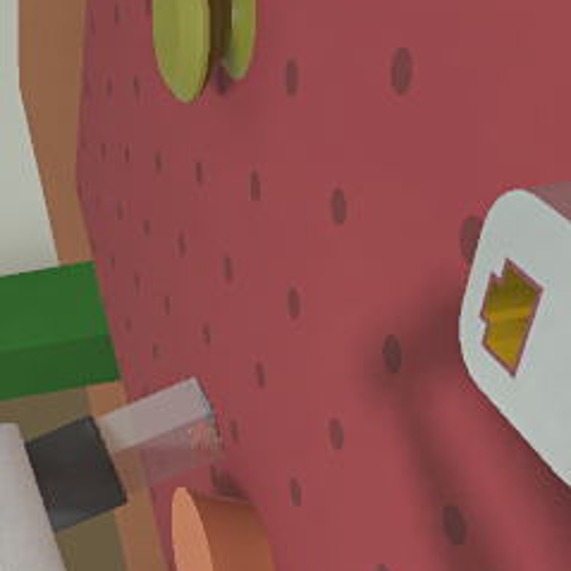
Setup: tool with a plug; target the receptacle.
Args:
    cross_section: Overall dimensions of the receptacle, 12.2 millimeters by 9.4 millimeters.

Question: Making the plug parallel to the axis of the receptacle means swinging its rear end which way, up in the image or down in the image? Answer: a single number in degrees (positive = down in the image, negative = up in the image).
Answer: -13.9

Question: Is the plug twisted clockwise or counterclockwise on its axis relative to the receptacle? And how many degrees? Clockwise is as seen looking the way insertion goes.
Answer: 14.4 degrees clockwise

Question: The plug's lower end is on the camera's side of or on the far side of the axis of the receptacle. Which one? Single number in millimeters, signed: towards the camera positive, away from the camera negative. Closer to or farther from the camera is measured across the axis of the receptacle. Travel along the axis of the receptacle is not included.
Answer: -1.6

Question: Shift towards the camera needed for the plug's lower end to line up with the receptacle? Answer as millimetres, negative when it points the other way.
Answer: 1.6

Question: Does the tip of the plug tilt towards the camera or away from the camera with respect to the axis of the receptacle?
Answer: Towards

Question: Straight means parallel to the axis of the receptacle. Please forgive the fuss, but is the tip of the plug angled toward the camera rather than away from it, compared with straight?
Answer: Yes

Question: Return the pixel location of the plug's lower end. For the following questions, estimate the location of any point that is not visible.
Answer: (211, 416)

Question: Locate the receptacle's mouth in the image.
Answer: (510, 318)

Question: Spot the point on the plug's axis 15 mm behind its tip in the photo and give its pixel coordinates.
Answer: (110, 458)

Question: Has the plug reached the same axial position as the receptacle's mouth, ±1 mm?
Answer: No

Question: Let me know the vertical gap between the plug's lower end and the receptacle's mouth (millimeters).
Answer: 41.3

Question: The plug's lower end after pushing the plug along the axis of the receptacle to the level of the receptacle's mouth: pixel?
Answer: (509, 366)
